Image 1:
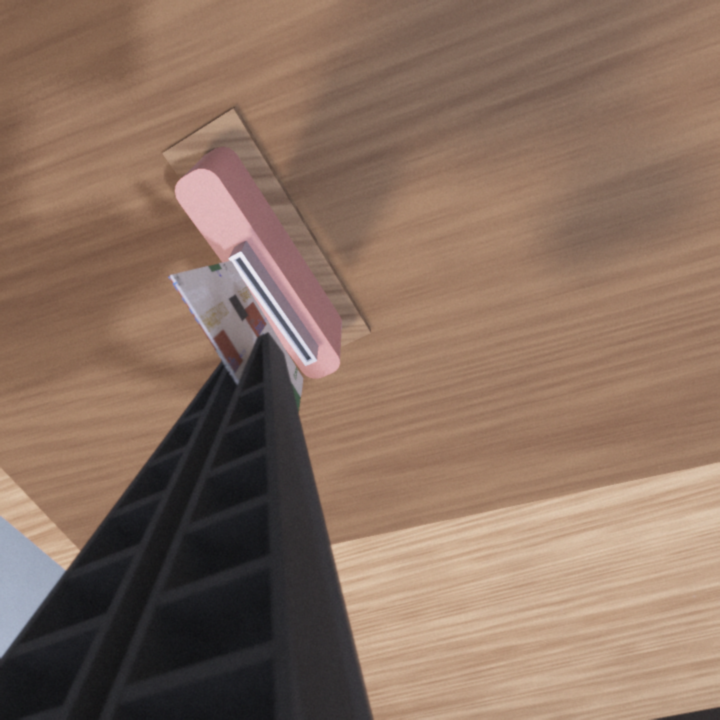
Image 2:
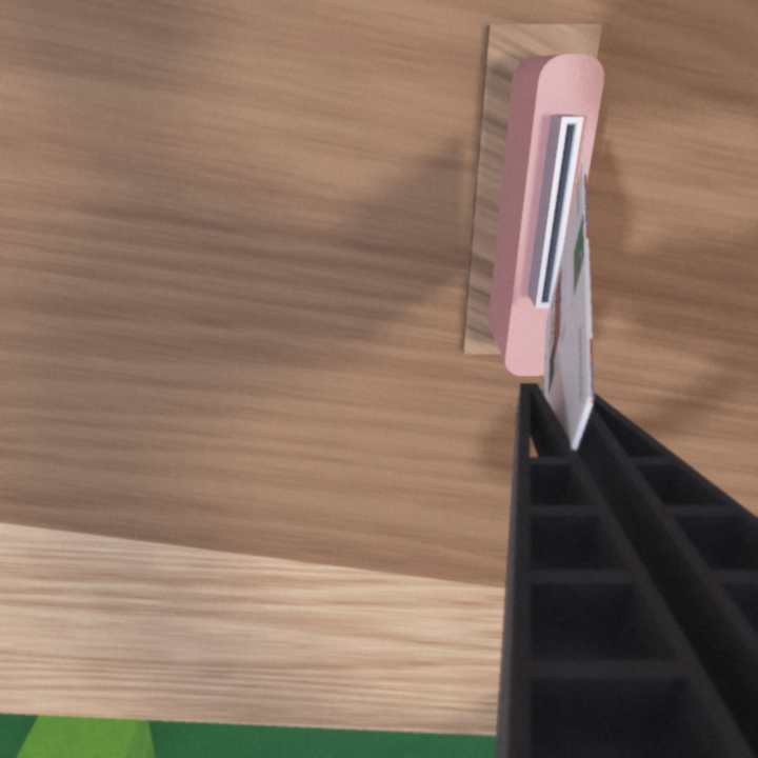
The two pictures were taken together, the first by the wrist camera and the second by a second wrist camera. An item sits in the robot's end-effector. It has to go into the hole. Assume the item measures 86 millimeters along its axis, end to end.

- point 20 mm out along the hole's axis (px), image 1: (268, 336)
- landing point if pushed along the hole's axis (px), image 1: (273, 301)
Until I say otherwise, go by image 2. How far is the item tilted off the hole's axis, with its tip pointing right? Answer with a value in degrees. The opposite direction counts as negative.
13
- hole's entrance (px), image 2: (557, 220)
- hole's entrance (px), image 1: (275, 312)
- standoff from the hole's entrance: 17 mm
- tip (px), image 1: (267, 321)
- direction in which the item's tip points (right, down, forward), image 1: [-0.07, -0.22, 0.97]
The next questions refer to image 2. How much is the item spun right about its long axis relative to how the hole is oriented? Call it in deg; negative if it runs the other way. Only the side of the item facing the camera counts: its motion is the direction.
0
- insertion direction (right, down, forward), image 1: [0.00, -0.55, 0.83]
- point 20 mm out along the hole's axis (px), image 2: (576, 236)
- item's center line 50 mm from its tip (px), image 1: (251, 346)
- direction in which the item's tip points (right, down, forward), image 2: [0.23, -0.69, 0.68]
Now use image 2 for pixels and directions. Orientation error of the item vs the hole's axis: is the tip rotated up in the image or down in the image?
up
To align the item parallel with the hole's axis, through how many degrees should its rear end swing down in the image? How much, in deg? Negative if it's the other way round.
-16
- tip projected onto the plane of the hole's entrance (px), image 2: (548, 235)
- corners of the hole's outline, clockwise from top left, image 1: (235, 260), (240, 258), (311, 358), (306, 360)
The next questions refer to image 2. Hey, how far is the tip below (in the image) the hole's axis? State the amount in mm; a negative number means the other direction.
5
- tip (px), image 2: (563, 251)
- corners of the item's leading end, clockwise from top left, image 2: (580, 166), (584, 166), (549, 319), (546, 318)
